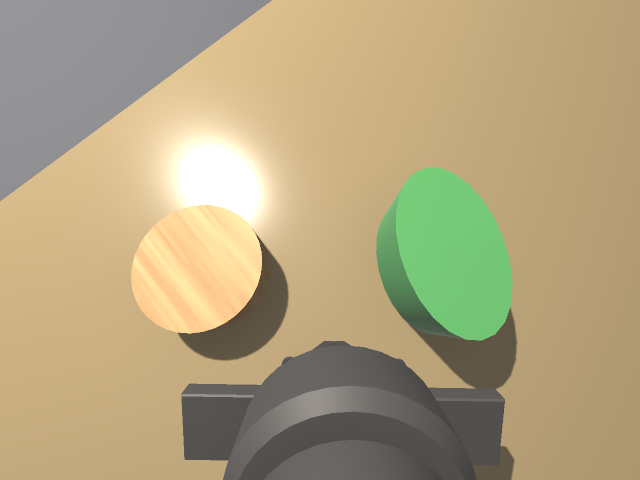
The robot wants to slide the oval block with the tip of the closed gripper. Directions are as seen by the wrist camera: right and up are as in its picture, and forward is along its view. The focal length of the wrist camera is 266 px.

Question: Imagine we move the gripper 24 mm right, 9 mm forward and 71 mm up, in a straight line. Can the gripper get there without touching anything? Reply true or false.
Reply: false

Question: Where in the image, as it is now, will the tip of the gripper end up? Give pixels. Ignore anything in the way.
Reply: [375, 210]

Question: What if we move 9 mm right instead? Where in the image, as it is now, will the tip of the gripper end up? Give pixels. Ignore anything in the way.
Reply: [351, 346]

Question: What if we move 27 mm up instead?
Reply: [334, 295]
